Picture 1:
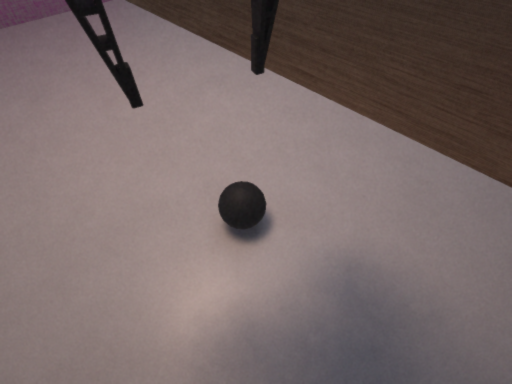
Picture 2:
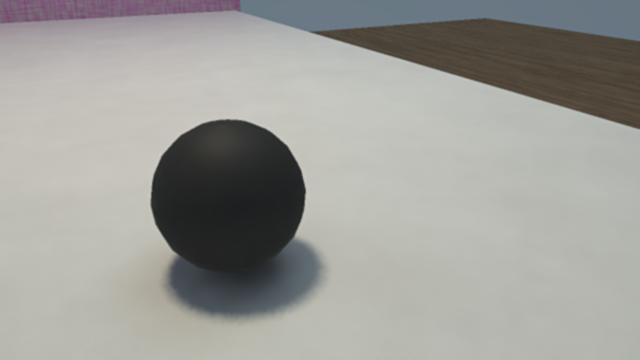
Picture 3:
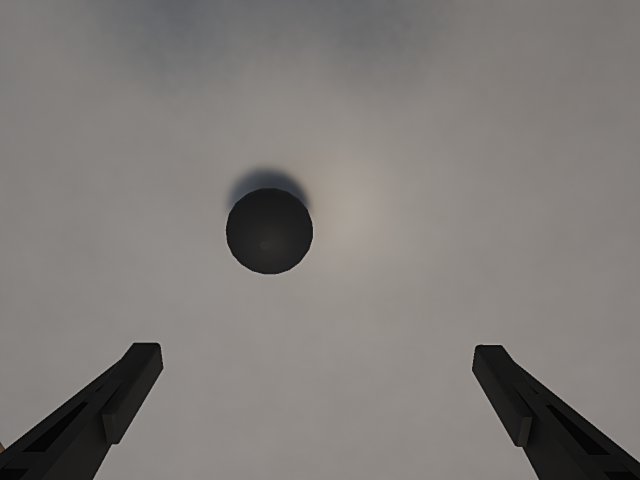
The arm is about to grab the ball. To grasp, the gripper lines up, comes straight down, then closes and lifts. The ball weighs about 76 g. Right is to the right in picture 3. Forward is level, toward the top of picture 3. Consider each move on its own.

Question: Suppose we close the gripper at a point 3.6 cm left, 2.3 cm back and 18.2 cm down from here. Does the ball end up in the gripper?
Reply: Yes

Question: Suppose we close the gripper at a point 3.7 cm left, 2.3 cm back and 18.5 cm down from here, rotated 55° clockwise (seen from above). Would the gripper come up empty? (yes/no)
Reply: no
